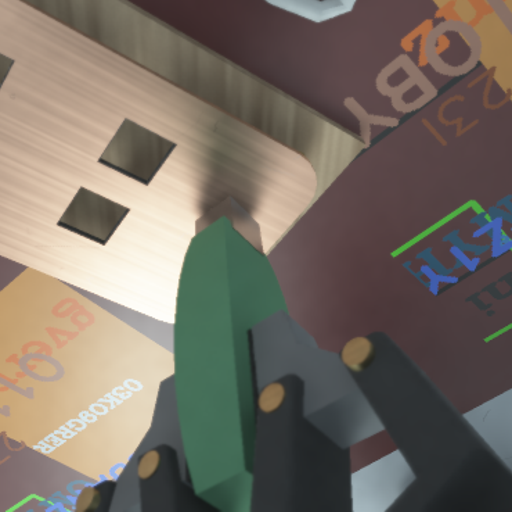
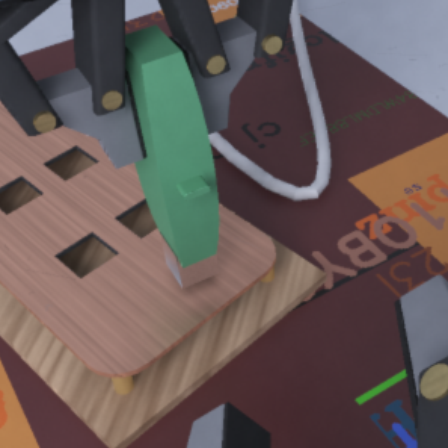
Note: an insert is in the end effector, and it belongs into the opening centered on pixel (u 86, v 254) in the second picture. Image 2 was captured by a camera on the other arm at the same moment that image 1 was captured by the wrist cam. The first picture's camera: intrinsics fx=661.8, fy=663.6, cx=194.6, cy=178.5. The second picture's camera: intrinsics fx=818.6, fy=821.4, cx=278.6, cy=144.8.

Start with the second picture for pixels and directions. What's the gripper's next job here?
Twist the insert 17° counterclockwise, as seen from its tail end. Move the insert 27.8 mm left and 16.5 mm away from the camera. Then push it straight in.
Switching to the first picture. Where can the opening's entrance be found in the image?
(93, 217)
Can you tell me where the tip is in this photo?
(227, 221)
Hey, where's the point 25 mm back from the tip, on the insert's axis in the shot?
(233, 293)
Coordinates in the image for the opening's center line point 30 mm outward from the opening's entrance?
(81, 307)
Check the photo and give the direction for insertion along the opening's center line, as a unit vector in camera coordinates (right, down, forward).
[-0.05, -0.57, 0.82]
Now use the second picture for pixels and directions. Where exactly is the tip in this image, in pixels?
(193, 269)
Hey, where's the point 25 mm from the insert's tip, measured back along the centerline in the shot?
(179, 200)
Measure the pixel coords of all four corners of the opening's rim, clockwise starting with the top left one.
(55, 255), (92, 232), (117, 253), (81, 277)
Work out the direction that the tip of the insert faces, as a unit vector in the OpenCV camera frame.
[0.08, 0.80, 0.59]
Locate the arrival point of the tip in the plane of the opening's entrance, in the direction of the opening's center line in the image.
(193, 272)
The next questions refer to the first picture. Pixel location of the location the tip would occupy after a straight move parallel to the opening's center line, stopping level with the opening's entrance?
(226, 218)
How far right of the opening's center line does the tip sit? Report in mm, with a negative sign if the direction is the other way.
32.4
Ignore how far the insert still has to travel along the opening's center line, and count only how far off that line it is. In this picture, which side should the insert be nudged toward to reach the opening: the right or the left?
It should be nudged toward the left.
